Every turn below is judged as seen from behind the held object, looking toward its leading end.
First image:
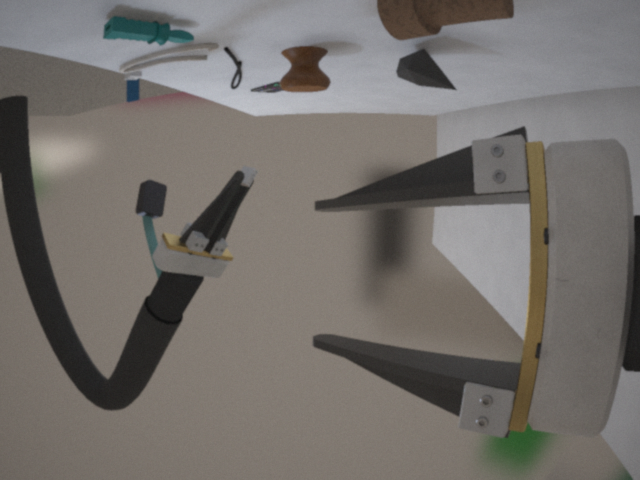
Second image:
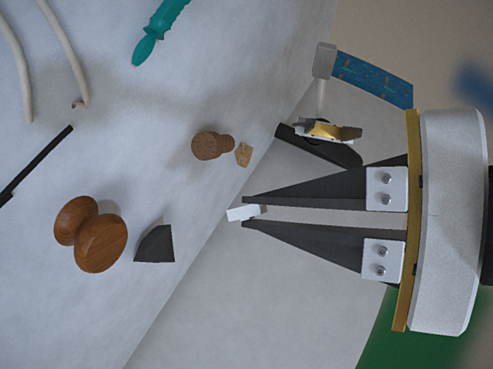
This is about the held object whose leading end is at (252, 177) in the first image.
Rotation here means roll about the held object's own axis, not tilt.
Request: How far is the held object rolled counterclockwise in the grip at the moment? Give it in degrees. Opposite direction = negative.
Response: 15.1
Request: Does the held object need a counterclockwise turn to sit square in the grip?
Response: No
